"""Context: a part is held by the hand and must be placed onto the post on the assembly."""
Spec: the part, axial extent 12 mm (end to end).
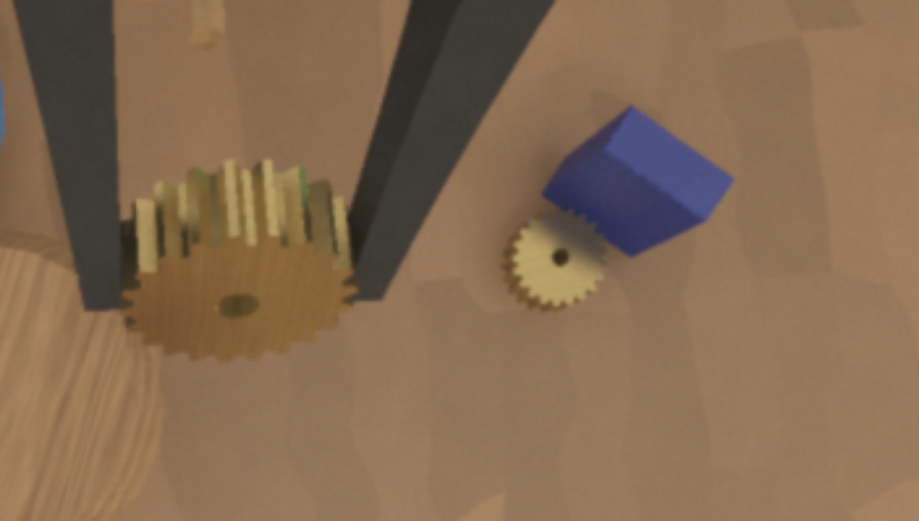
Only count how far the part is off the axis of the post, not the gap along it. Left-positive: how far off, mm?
-3 mm
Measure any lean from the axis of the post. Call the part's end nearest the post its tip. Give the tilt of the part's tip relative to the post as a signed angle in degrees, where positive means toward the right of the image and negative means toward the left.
-2°
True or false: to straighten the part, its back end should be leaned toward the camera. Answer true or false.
false
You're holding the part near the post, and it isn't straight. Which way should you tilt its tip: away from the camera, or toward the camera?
toward
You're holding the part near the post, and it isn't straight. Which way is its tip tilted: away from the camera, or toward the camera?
away
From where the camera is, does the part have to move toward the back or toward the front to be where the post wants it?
front
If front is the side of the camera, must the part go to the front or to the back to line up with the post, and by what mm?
To the front, 3 mm.
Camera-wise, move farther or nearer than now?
Nearer
